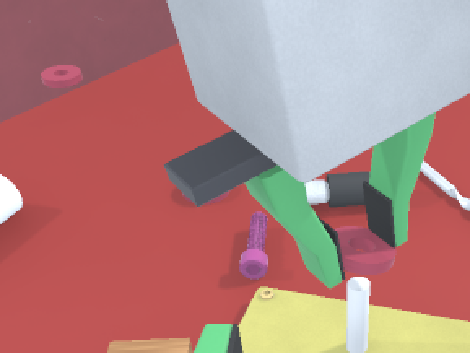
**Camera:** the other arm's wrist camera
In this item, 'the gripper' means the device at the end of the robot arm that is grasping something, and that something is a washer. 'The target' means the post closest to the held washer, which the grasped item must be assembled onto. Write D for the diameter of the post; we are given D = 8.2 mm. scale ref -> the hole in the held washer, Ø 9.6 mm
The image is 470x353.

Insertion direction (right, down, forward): [-0.03, 0.74, 0.67]
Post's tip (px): [358, 283]
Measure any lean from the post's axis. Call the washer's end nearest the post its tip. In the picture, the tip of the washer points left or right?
left
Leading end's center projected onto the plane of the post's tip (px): [358, 283]
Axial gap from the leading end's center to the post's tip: 12.5 mm
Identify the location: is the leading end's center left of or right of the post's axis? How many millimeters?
Left, 0.2 mm
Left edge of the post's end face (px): [347, 283]
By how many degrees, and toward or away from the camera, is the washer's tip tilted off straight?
8 degrees, toward the camera.
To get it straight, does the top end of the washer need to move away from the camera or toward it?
Toward
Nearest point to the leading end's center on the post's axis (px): [359, 256]
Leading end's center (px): [359, 256]
